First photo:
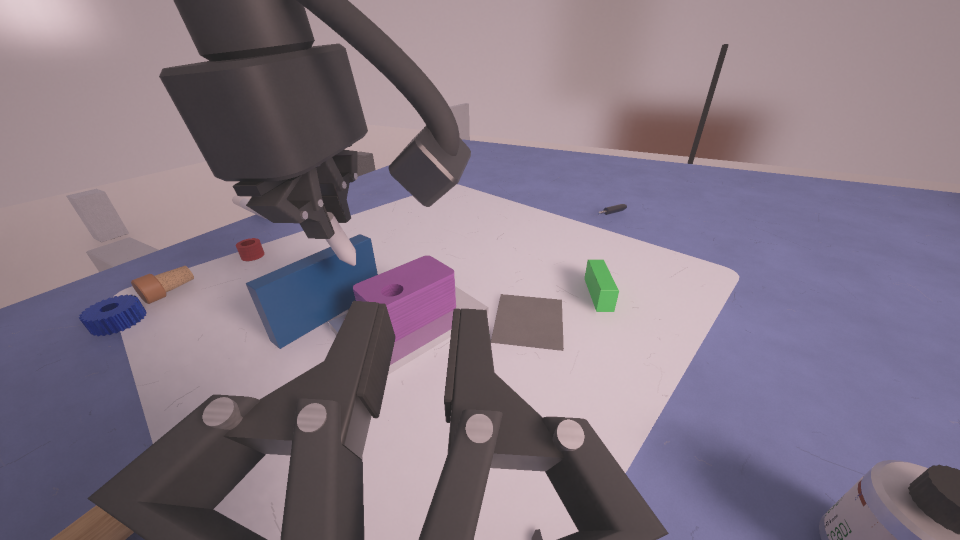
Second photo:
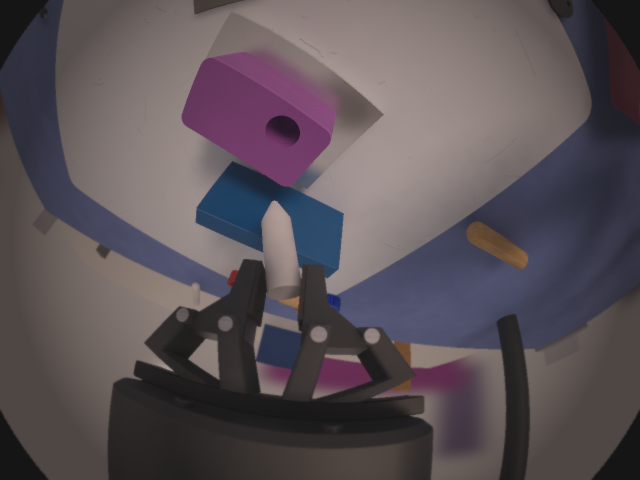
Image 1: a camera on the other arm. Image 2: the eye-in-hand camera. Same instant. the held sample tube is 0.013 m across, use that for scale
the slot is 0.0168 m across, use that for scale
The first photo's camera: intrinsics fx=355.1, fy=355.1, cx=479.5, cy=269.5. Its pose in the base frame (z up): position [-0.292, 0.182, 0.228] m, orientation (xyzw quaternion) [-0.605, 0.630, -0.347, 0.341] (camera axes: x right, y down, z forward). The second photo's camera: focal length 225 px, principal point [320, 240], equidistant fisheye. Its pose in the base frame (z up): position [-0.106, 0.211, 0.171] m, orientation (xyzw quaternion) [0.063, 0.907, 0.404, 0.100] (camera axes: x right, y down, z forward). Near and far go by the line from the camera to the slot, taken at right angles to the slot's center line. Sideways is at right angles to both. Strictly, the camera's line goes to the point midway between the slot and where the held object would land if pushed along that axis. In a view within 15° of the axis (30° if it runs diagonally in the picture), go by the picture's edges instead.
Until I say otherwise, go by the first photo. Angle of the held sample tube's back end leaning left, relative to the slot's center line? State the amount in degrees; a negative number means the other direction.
15
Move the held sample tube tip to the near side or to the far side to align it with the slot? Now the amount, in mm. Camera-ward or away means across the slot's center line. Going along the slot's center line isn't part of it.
near side, 14.8 mm
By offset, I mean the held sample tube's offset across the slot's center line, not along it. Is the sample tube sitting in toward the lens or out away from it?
out
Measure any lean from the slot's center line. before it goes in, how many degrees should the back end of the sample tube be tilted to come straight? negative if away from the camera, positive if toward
-14°
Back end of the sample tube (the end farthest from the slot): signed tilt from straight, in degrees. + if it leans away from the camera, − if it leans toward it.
-14°
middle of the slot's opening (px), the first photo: [392, 290]
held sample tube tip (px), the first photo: [354, 264]
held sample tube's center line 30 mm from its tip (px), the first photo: [334, 235]
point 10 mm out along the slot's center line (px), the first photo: [390, 279]
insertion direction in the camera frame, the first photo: [0.01, 0.85, 0.53]
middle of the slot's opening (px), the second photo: [282, 132]
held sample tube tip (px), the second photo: [274, 203]
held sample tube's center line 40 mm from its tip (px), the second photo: [283, 280]
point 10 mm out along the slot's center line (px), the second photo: [276, 140]
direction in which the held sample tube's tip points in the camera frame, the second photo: [-0.20, -0.80, 0.56]
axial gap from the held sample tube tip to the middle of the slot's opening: 19.8 mm
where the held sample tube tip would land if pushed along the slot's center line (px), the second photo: [284, 179]
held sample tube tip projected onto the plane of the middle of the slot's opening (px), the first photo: [359, 286]
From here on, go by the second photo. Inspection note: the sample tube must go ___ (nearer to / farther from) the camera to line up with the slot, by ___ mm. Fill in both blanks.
Nearer to, 24.6 mm
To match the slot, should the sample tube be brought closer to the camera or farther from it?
Closer
